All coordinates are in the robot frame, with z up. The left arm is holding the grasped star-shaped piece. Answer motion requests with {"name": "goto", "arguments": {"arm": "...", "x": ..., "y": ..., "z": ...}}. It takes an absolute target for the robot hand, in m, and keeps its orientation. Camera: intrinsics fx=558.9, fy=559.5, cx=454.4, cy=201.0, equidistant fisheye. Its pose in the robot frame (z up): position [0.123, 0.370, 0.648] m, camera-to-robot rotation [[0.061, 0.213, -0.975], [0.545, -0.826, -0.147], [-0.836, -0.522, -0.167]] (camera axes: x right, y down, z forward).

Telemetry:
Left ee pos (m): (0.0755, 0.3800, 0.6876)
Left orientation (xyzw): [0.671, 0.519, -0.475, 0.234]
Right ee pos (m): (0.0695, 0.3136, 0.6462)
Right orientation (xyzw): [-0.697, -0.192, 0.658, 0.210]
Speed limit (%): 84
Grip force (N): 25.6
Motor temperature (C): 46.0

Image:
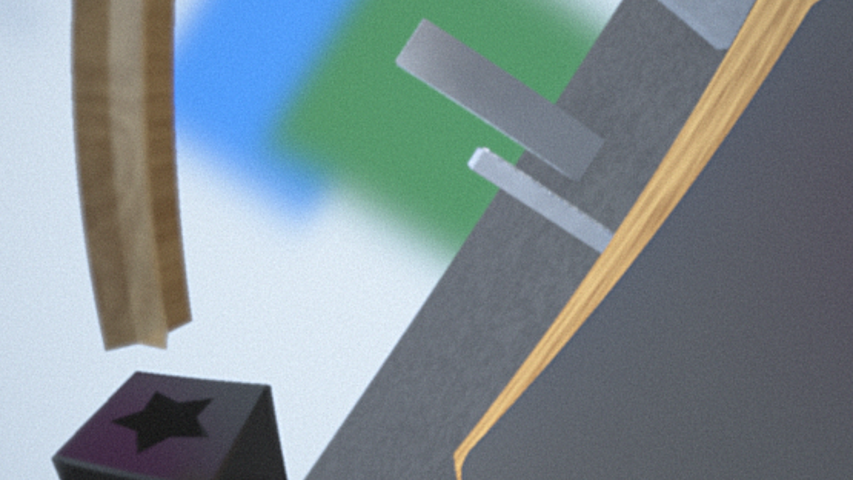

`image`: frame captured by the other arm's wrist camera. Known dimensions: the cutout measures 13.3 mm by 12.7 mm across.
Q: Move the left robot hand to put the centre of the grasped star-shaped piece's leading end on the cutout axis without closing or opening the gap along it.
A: {"name": "goto", "arguments": {"arm": "left", "x": 0.0754, "y": 0.3800, "z": 0.6876}}
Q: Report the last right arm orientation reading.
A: [-0.697, -0.192, 0.658, 0.210]
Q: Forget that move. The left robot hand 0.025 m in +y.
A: {"name": "goto", "arguments": {"arm": "left", "x": 0.0755, "y": 0.4050, "z": 0.6876}}
